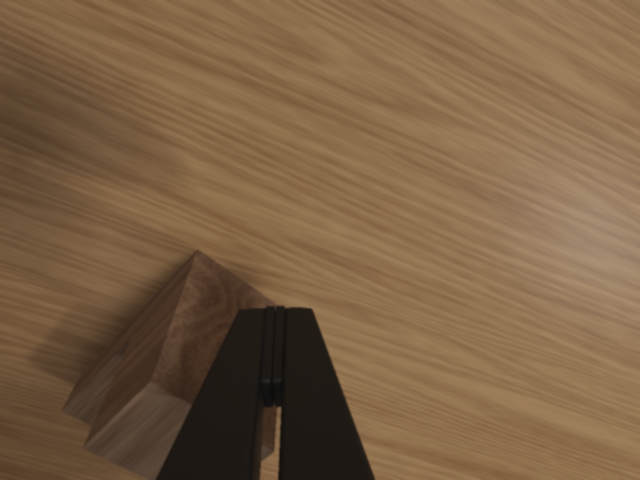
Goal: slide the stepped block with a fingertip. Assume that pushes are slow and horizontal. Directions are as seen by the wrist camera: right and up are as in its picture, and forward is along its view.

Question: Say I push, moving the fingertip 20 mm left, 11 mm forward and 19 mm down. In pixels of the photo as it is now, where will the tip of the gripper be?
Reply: (210, 379)

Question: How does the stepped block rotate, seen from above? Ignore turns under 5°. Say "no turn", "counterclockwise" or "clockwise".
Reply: no turn
